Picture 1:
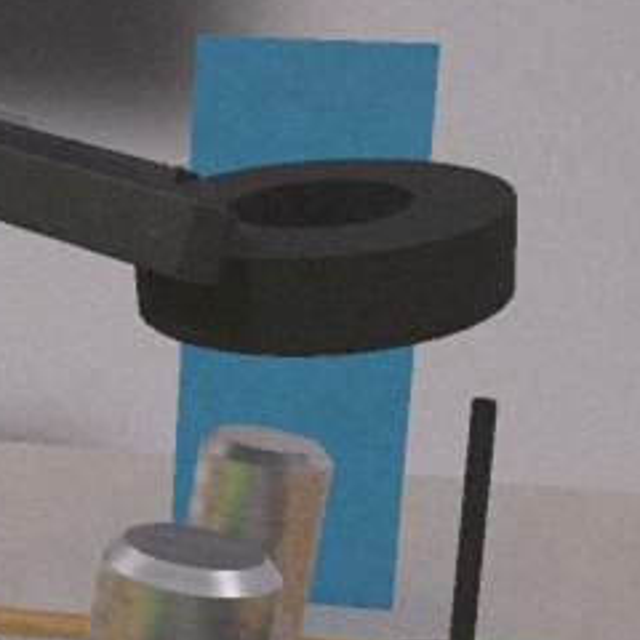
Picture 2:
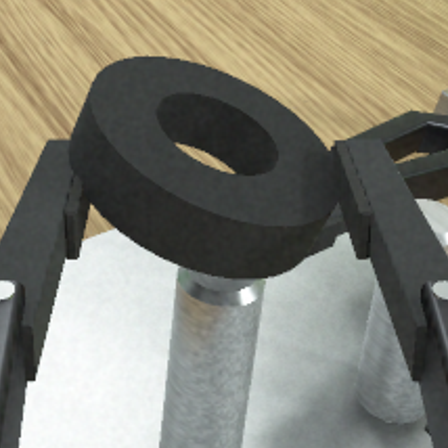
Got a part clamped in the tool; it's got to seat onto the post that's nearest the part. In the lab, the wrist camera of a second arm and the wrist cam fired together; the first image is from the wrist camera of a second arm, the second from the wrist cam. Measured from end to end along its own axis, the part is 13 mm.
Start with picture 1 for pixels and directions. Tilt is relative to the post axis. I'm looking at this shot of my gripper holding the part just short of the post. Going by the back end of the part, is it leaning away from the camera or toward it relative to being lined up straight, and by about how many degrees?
Toward the camera, 12.0°
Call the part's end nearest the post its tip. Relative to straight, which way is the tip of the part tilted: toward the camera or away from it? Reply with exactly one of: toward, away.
away
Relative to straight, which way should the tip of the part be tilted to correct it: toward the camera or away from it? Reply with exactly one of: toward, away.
toward
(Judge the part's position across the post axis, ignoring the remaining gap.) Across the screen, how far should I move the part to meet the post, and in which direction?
3.8 mm to the left
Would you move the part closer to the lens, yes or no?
Yes
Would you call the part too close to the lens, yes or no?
No
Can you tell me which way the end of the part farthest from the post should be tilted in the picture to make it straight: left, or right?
Right
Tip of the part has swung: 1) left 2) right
2
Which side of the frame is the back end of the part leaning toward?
Left
